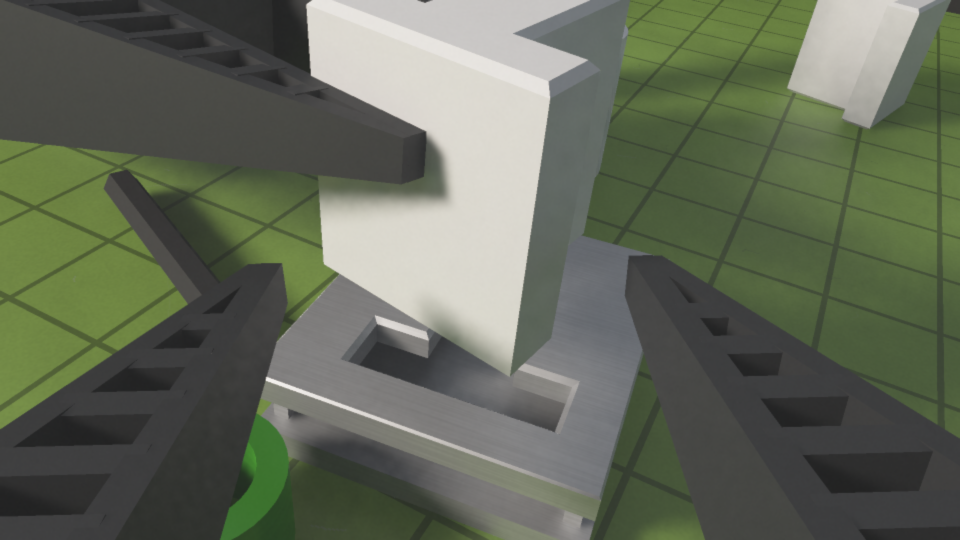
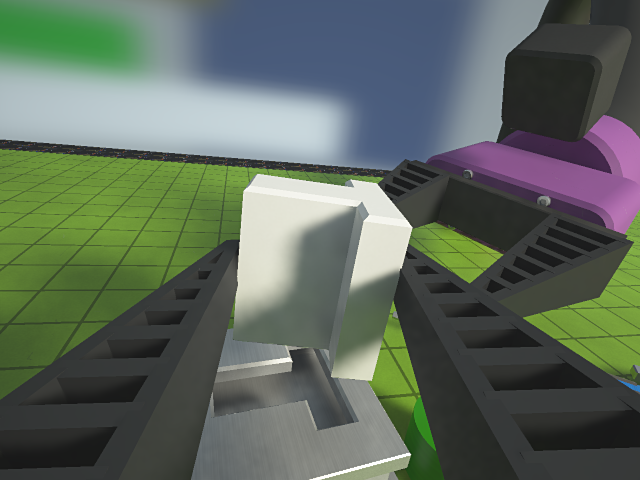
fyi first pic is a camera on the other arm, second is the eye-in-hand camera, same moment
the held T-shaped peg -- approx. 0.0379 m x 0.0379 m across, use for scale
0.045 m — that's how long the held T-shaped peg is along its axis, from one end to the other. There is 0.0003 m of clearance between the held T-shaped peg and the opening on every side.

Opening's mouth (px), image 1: (486, 325)
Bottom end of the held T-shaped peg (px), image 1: (484, 266)
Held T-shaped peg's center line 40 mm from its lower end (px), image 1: (507, 38)
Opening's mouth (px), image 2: (275, 380)
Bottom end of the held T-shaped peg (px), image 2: (300, 332)
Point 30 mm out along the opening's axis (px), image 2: (283, 300)
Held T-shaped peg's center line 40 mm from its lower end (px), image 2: (319, 207)
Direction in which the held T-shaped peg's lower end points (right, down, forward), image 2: [-0.15, 0.92, 0.37]
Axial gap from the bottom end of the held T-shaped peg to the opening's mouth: 18 mm
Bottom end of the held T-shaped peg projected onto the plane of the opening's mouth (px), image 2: (294, 377)
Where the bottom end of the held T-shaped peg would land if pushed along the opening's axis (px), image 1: (475, 345)
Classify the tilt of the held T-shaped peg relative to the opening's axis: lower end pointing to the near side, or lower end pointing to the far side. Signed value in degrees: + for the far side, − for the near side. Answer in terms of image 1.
2
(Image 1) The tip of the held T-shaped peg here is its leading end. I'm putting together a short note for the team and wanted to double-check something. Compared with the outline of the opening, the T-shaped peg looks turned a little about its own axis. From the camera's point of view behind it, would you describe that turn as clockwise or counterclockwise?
Clockwise
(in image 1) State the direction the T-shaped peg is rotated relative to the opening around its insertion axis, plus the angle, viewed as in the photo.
clockwise, 17°
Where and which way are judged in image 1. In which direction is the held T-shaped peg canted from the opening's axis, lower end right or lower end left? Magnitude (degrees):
Right, 1°
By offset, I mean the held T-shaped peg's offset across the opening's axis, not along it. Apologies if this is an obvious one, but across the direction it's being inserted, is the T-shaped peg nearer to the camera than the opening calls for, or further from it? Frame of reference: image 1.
nearer
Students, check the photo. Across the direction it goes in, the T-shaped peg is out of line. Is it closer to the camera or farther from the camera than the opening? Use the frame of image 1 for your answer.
Closer
